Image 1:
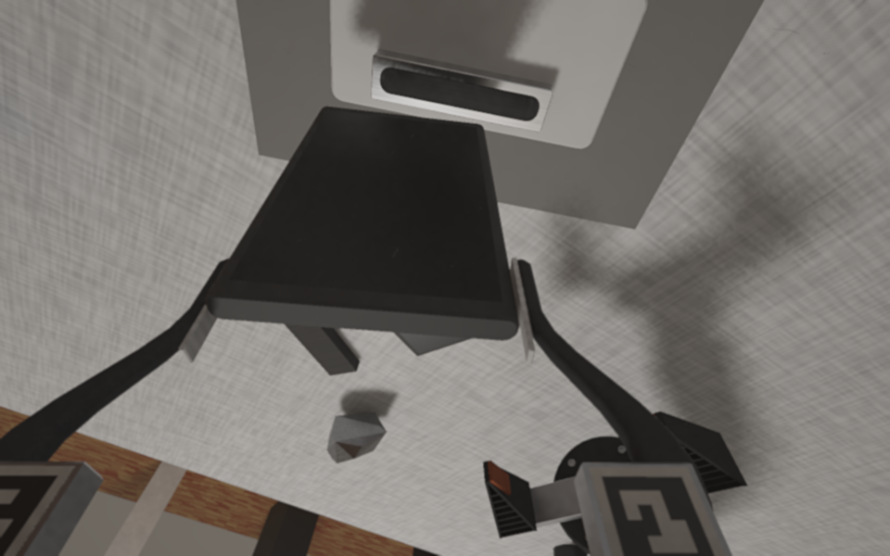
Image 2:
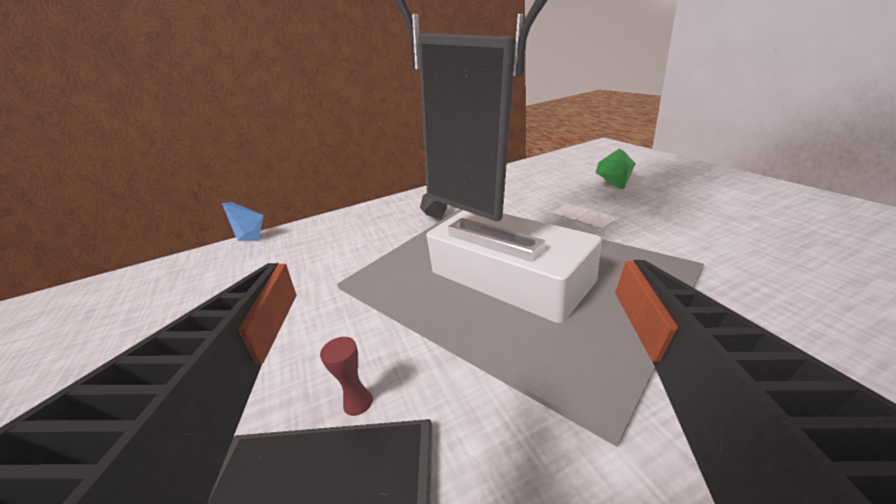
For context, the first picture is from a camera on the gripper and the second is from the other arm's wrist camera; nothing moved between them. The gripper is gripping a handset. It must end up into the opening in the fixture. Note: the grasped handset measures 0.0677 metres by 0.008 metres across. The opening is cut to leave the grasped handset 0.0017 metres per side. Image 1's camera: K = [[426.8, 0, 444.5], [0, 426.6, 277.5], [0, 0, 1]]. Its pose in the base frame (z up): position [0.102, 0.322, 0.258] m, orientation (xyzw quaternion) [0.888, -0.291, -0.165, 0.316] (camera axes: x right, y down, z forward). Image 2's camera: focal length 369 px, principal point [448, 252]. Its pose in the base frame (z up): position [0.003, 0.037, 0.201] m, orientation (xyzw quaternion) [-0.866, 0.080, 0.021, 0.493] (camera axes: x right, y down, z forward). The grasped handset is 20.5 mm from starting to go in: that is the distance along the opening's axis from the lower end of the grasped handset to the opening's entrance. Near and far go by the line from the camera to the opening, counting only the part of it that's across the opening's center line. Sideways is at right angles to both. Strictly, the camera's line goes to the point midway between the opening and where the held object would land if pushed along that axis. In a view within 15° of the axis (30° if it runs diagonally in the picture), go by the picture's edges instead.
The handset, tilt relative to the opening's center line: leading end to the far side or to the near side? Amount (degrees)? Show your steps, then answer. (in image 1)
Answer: If it were straight, the handset would be seen about 24° from end-on
It's seen about 22° from end-on
Its rear end leans 24 - 22 = 2° to the near side, so its leading end points to the far side
Answer: far side, 2°
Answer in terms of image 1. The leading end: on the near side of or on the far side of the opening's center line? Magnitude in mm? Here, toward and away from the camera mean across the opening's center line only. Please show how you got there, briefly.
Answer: Image 1: leading end at [403, 124], opening at [459, 94]
Image 2: leading end at [462, 207], opening at [493, 232]
Let g be the gap along the axis, d the offset away from image 1's camera, and s the offset to the right in image 1
s ≈ -18.0 mm
In image 1 it looks 16.5 mm out along the axis: 0.32 g + 0.94 d + 0.13 s = 16.5
In image 2 it looks 20.3 mm out along the axis: 0.88 g - 0.32 d - 0.36 s = 20.3
Solving: g = 20.5 mm, d = 13.1 mm
Answer: far side, 13.1 mm
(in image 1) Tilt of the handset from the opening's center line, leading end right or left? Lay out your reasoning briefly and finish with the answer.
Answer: Leading end at [403, 124]
50 mm back along its center line: [392, 182]
If it were straight, that would be at [375, 183]
The difference has a component of 15.5 px right
At about 3.12 px/mm, that's 15.5 / 3.12 = 5.0 mm
Its rear end leans asin(5.0 / 50) = 6° that way, so its leading end points left
Answer: left
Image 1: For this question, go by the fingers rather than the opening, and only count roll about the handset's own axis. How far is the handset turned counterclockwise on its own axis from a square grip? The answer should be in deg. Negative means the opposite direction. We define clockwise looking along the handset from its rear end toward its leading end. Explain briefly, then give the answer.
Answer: Across its leading end, its midline runs from [323, 114] to [481, 132]
Square in the fingers, that would run from [324, 123] to [482, 124]
So it's rolled about 6° clockwise
Answer: -6
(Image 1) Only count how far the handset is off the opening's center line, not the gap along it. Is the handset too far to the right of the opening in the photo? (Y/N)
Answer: N
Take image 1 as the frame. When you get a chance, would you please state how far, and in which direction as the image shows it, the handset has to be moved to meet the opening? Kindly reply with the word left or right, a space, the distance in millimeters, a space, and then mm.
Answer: right 18.0 mm
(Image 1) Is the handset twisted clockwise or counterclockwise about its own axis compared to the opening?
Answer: counterclockwise
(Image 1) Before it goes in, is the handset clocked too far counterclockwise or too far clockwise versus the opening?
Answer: counterclockwise
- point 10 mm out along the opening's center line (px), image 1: [457, 103]
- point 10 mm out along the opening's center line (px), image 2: [492, 220]
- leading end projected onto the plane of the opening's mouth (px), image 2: [465, 231]
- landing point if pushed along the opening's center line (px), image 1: [411, 106]
